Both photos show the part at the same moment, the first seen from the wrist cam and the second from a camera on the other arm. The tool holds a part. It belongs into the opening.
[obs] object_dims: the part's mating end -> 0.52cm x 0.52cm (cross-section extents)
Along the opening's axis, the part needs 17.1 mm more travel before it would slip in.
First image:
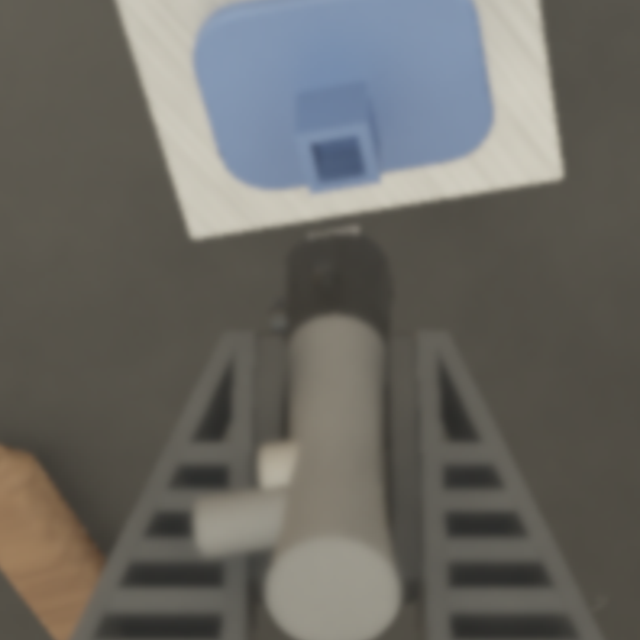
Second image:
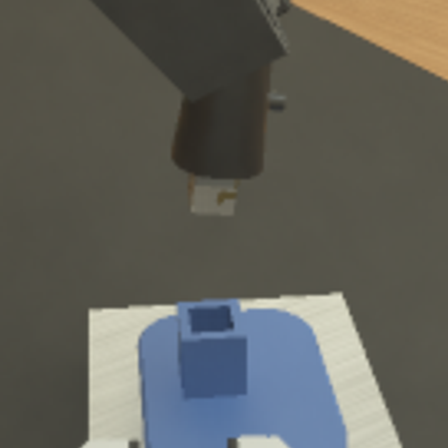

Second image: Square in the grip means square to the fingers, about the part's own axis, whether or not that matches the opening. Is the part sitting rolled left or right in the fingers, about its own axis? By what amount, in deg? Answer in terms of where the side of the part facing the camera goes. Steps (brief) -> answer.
Across its tip, its midline runs from (188, 202) to (230, 205)
Square in the fingers, that would run from (188, 200) to (230, 207)
So it's rolled about 11° right
=> 11 degrees right
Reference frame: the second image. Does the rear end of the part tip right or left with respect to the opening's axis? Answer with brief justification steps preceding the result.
Tip at (209, 204)
10 mm back along its center line: (221, 130)
If it were straight, that would be at (208, 130)
The difference has a component of 12.4 px right
At about 8.41 px/mm, that's 12.4 / 8.41 = 1.5 mm
Its rear end leans asin(1.5 / 10) = 9° that way, so its tip points left
=> Right
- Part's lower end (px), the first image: (338, 251)
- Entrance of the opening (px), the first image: (338, 159)
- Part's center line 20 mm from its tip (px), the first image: (336, 361)
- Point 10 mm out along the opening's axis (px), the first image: (338, 211)
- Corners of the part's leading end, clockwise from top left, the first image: (308, 233), (358, 225), (367, 268), (318, 277)
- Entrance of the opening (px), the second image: (210, 319)
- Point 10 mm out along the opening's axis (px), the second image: (209, 253)
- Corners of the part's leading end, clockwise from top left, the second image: (187, 192), (227, 195), (232, 216), (190, 213)
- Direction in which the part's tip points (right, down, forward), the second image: [-0.11, 0.88, 0.46]
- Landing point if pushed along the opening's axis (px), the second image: (211, 319)
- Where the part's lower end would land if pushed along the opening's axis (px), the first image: (338, 159)
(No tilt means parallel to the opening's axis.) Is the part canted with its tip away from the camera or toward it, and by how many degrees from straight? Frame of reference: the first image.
Tip away from the camera, 8°
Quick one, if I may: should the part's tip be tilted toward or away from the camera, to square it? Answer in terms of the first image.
Toward
